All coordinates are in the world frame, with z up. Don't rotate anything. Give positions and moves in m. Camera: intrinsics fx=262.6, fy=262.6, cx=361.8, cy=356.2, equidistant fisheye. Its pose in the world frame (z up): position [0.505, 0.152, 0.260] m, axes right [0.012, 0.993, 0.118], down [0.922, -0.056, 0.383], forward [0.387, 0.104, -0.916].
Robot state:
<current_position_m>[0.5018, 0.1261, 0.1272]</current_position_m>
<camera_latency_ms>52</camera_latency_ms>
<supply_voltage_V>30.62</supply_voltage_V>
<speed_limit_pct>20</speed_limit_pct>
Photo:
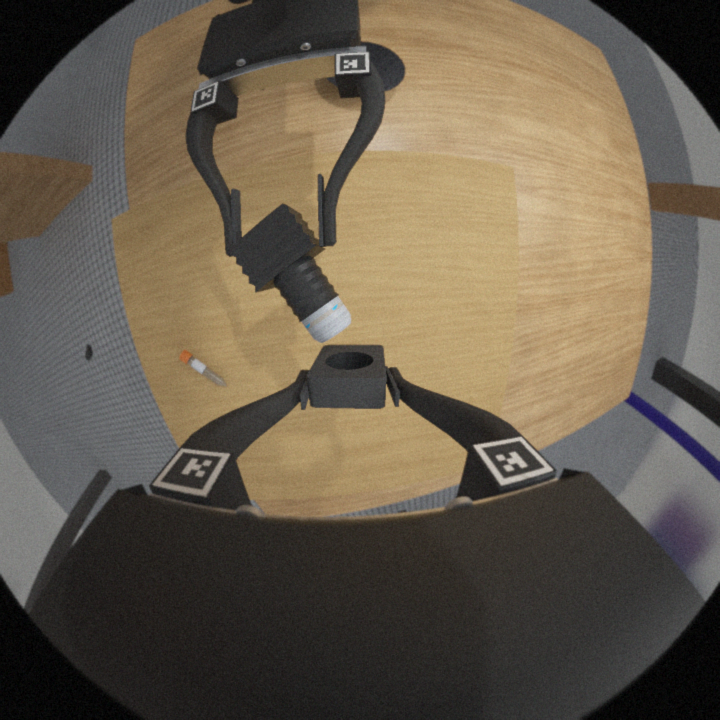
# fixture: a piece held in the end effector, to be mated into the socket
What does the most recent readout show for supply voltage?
30.62 V

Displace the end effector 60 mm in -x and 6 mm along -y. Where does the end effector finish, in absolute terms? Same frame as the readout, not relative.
[0.4418, 0.1201, 0.1272]
